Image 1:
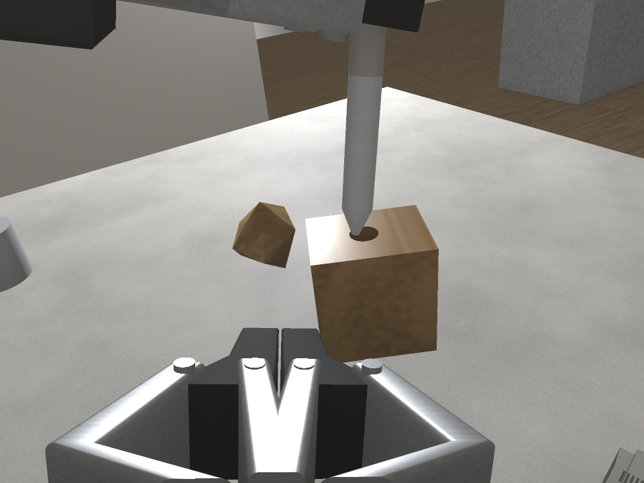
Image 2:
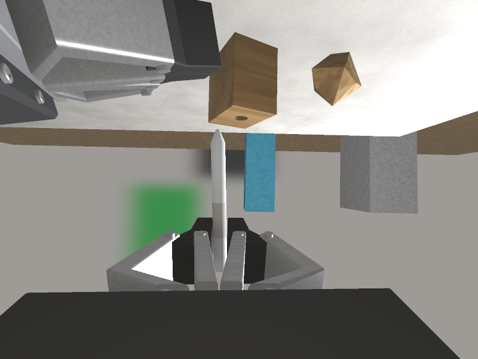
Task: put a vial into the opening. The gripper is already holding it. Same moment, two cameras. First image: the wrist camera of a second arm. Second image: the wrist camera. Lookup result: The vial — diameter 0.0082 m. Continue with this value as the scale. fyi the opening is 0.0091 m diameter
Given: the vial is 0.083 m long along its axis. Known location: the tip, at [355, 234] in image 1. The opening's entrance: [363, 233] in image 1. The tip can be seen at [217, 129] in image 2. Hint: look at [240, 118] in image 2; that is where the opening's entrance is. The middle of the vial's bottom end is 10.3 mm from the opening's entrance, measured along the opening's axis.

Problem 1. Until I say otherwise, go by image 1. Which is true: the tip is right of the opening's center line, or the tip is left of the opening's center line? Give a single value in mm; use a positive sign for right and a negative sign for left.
-2.4
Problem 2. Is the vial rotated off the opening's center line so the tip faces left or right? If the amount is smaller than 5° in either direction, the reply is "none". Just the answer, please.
Left
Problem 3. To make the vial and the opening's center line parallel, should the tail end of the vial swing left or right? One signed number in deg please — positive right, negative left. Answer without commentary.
-7
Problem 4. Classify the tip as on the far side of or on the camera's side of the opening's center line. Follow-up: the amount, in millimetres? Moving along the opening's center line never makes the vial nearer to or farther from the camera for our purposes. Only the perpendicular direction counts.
Camera's side, 17.1 mm
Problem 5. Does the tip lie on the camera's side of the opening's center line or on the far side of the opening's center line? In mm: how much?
Camera's side, 17.1 mm
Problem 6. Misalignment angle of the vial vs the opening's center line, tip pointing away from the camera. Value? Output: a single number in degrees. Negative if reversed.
-7
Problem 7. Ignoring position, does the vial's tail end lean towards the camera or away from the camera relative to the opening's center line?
Away
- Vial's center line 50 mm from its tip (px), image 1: [367, 36]
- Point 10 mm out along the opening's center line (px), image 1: [361, 205]
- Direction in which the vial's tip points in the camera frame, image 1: [-0.03, 0.91, 0.41]
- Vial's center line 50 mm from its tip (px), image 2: [219, 215]
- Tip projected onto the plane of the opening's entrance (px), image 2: [218, 111]
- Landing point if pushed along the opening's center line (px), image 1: [358, 265]
